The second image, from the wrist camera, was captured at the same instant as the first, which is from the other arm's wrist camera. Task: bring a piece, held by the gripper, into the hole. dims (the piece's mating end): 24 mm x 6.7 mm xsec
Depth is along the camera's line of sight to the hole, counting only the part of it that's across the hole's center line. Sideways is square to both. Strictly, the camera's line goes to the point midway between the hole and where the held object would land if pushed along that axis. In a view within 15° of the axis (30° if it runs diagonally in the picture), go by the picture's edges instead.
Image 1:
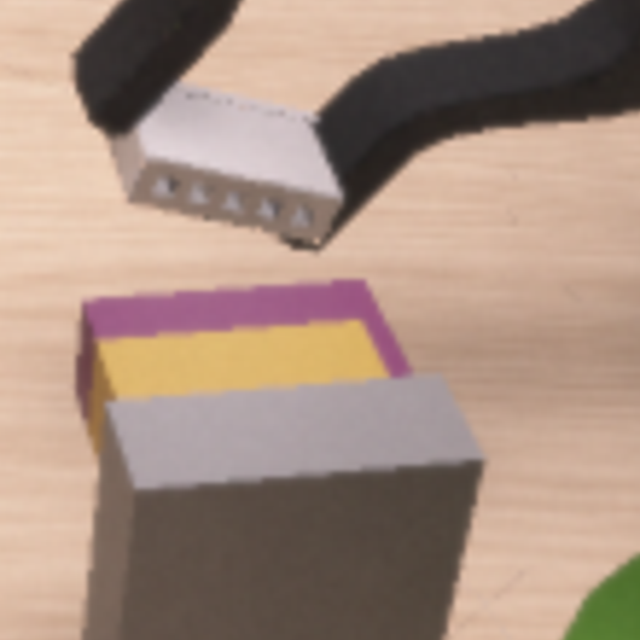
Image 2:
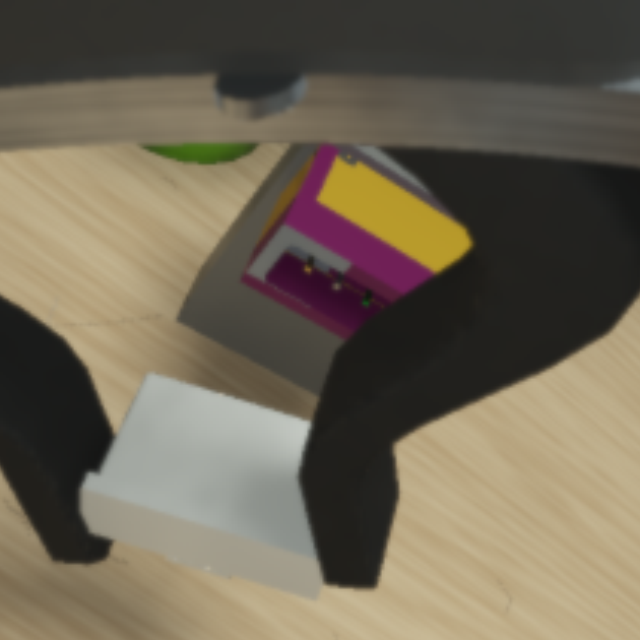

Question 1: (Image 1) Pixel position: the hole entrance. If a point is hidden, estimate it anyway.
(218, 334)
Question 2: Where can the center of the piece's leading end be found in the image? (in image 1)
(236, 201)
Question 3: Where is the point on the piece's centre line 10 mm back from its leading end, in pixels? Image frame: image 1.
(215, 148)
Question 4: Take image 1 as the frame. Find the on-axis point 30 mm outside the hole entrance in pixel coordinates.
(148, 165)
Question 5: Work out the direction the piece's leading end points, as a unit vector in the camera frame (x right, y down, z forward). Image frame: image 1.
[0.13, 0.59, -0.80]
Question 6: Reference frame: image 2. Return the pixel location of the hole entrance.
(362, 311)
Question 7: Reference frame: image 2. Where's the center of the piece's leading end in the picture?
(248, 422)
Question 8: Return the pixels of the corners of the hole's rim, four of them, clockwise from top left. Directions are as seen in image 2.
(290, 243), (462, 345), (429, 375), (261, 279)
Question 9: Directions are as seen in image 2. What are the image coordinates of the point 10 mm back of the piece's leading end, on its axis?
(220, 493)
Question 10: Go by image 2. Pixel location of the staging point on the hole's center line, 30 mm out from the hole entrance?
(299, 506)
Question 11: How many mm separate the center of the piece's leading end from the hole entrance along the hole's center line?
22.8 mm
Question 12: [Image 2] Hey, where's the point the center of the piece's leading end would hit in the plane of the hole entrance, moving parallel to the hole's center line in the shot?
(303, 280)
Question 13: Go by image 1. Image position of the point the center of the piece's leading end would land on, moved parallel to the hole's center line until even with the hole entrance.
(296, 331)
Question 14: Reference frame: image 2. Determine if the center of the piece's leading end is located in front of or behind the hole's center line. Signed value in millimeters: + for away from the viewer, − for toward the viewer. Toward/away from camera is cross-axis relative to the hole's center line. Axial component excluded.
-1.8
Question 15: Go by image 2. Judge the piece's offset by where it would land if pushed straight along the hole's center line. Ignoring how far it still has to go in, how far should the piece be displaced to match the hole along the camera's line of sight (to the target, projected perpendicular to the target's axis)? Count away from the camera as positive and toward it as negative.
+1.8 mm
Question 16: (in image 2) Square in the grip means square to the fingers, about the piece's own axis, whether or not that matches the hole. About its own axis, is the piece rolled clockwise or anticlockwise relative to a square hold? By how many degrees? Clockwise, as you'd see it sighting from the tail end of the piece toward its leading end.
Clockwise, 19.8°
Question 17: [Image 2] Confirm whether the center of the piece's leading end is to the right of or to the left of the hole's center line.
Left
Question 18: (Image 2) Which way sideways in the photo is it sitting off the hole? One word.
left
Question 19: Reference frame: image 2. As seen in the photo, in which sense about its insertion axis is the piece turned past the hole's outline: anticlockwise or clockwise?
anticlockwise
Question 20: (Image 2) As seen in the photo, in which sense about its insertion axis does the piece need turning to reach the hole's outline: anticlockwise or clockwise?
clockwise
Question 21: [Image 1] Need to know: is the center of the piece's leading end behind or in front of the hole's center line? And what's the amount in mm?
Behind, 3.8 mm
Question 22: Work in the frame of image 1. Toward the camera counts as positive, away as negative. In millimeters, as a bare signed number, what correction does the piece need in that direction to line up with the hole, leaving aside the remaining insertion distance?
3.8
